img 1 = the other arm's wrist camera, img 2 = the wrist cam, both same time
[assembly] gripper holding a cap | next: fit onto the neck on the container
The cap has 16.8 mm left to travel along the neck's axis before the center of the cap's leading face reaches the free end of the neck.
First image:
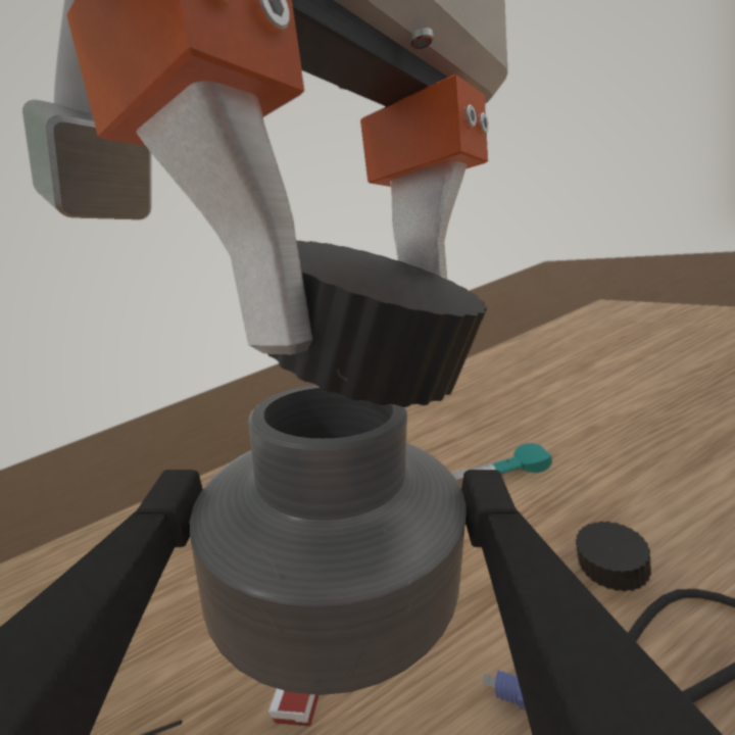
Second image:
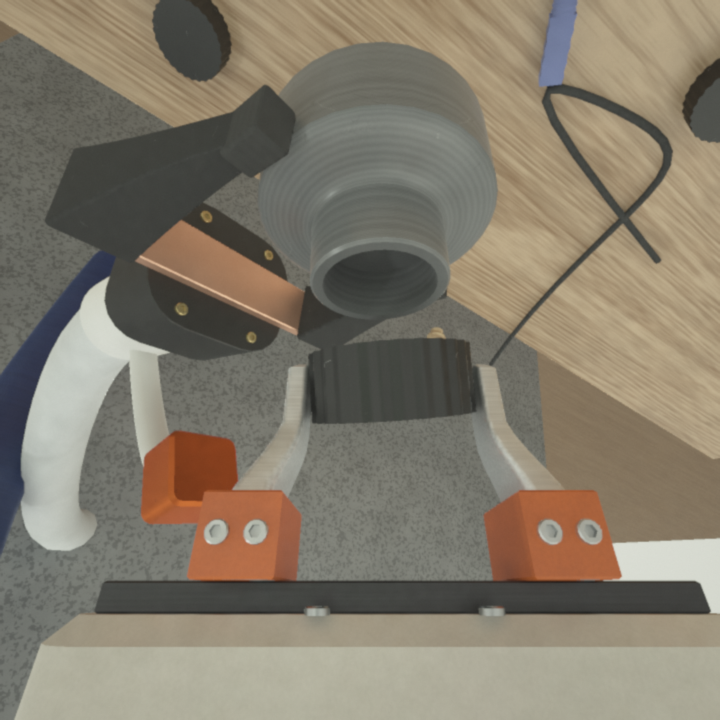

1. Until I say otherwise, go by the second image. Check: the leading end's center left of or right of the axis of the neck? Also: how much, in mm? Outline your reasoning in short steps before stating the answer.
Leading end at (388, 351), neck at (380, 287)
Gap along the axis ≈ 16.8 mm
Pushed straight on, it lands at (385, 303)
Its miss has a component of 4.8 px right
Scale that way ≈ 3.28 px/mm
Offset = 4.8 / 3.28 = 1.5 mm
=> right, 1.5 mm
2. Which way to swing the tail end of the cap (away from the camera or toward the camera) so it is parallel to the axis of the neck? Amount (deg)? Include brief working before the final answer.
If it were straight, the cap would be seen about 66° from end-on
It's seen about 83° from end-on
Its tail end leans 83 - 66 = 17° away from the camera, so its leading end points toward the camera
=> toward, 17°
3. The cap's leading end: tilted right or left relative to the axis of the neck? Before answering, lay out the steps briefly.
Leading end at (388, 351)
10 mm back along its center line: (390, 384)
If it were straight, that would be at (389, 382)
The difference has a component of 0.9 px right
At about 3.42 px/mm, that's 0.9 / 3.42 = 0.3 mm
Its tail end leans asin(0.3 / 10) = 2° that way, so its leading end points left
=> left
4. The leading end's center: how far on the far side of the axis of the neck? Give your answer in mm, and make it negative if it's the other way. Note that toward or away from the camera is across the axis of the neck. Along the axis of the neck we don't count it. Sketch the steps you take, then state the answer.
The second image: leading end at (388, 351), neck at (380, 287)
The first image: leading end at (360, 350), neck at (329, 408)
Let g be the gap along the axis, d the offset away from the second image's camera, and s the offset to the right in the second image
s ≈ 1.5 mm
In the second image it looks 19.0 mm out along the axis: 0.83 g + 0.55 d = 19.0
In the first image it looks 13.6 mm out along the axis: 0.92 g - 0.25 d + 0.3 s = 13.6
Solving: g = 16.8 mm, d = 9.2 mm
=> 9.2
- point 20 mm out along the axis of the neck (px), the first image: (327, 334)
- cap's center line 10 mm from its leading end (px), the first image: (371, 312)
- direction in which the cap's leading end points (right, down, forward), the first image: [-0.26, 0.87, 0.42]
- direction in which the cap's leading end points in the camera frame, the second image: [-0.07, -0.99, 0.09]
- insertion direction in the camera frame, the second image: [-0.02, -0.92, 0.38]
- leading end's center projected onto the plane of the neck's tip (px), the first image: (360, 414)
